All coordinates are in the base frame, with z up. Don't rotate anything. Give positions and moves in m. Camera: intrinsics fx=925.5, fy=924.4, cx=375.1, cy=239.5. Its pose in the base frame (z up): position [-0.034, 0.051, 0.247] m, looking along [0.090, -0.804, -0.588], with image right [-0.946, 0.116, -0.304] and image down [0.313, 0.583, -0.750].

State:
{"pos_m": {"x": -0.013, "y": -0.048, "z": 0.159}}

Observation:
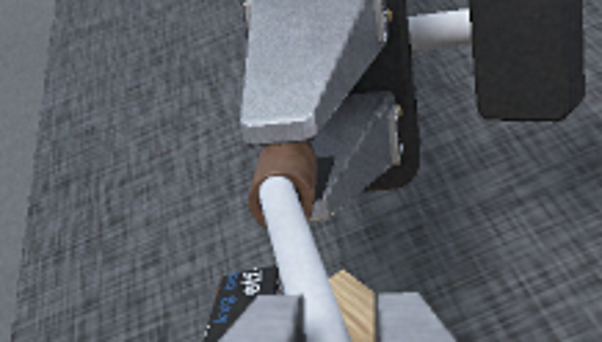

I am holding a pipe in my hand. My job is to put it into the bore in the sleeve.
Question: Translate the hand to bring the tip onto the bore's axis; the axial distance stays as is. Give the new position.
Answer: {"x": -0.012, "y": -0.047, "z": 0.155}
